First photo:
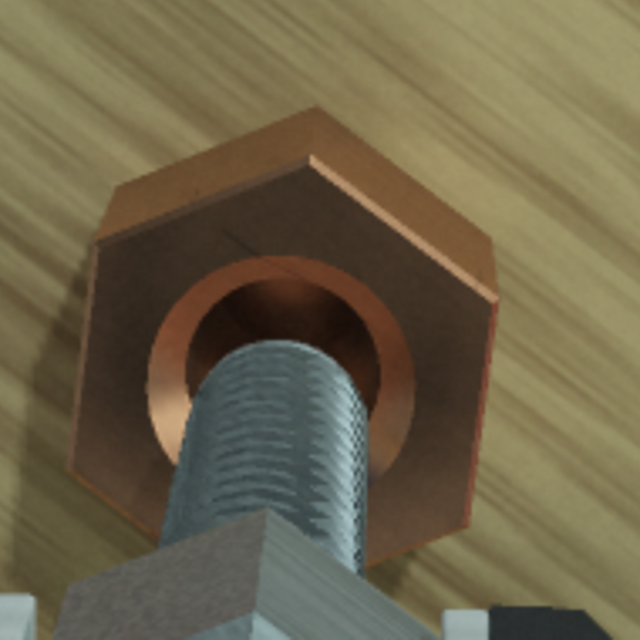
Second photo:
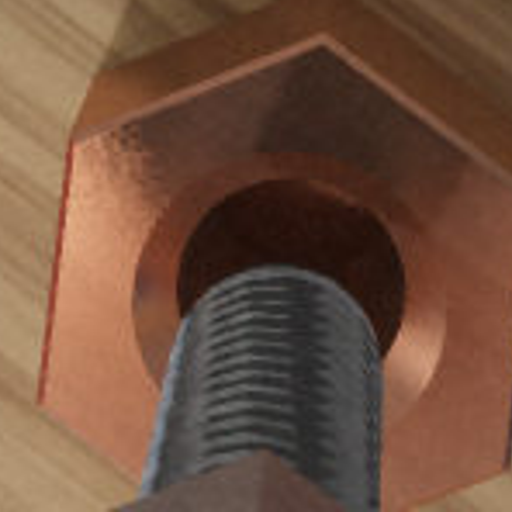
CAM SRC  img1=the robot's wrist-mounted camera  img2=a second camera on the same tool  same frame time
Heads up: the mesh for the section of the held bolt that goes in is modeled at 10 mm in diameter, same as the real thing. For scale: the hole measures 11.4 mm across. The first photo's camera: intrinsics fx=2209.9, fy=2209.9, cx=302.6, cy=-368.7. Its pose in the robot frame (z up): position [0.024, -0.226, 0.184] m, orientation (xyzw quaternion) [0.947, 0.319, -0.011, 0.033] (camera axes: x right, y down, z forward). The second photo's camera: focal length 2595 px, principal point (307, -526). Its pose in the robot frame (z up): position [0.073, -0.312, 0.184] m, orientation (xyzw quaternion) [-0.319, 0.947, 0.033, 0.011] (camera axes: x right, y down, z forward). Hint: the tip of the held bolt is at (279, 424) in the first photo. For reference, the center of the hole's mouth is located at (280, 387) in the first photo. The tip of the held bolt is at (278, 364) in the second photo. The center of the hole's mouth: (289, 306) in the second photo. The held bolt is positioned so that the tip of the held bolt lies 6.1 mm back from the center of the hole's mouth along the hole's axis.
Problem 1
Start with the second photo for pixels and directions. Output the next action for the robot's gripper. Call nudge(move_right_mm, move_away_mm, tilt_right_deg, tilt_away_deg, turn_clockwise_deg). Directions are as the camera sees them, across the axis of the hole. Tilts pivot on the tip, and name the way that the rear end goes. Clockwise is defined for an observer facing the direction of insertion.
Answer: nudge(0.2, -0.4, 0, 0, 0)
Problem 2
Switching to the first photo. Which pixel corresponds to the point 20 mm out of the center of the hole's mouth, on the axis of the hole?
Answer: (259, 551)
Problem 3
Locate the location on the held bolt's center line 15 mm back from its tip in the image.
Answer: (262, 553)
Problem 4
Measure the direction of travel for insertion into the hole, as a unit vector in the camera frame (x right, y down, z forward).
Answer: [0.04, -0.06, 1.00]
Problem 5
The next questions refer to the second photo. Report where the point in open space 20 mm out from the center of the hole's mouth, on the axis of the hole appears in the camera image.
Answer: (265, 488)
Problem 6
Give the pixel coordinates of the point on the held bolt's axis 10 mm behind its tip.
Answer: (265, 457)
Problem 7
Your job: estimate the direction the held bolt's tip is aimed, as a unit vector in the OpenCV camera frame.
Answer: [0.04, -0.06, 1.00]
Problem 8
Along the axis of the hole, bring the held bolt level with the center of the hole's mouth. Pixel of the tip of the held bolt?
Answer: (284, 314)
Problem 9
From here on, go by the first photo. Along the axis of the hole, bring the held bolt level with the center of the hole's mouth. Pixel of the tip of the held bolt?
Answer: (284, 380)
